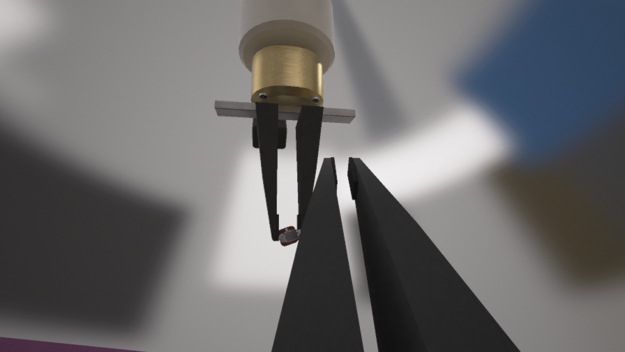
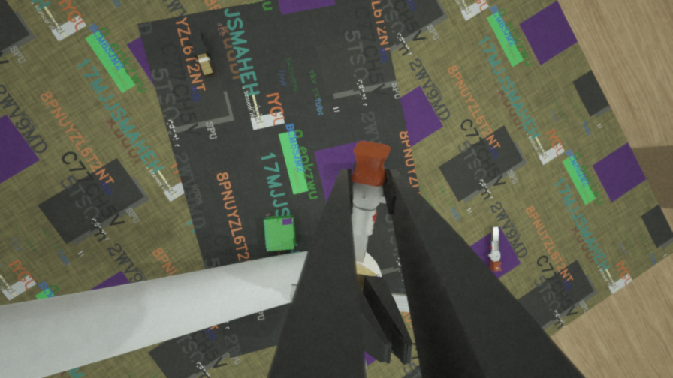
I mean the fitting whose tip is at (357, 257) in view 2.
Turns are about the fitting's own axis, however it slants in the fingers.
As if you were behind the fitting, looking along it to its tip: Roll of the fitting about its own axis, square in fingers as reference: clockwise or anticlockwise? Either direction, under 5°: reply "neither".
Clockwise
